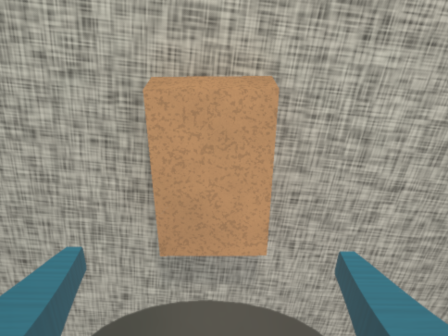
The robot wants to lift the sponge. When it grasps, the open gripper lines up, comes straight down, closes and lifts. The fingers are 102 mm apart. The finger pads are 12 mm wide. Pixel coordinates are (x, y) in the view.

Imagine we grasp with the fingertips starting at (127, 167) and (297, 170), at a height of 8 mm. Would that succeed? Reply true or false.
true
